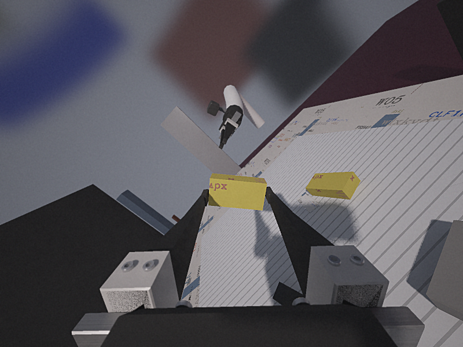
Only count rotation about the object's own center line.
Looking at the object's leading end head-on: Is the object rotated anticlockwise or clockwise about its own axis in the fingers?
Anticlockwise

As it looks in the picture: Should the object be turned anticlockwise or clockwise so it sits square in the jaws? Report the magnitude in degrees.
Anticlockwise, 8.4 degrees
